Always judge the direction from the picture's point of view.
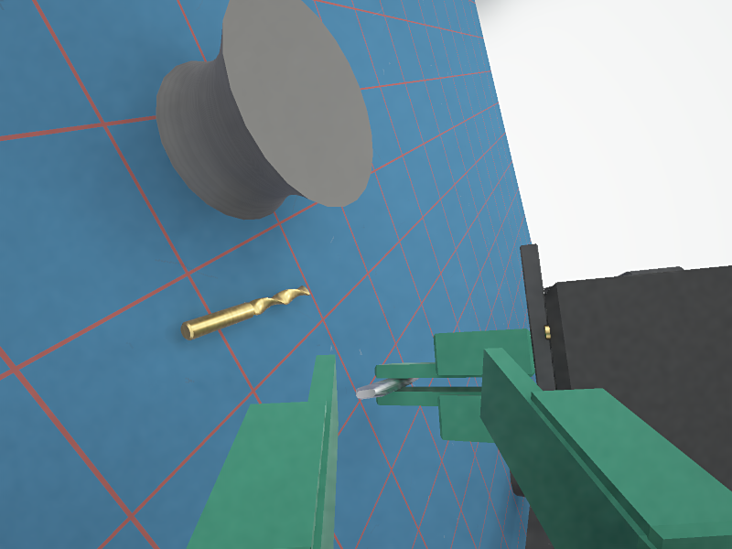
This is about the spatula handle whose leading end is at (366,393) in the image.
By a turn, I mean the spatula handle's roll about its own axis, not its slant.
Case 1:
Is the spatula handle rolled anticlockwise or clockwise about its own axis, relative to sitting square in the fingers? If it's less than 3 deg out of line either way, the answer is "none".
anticlockwise
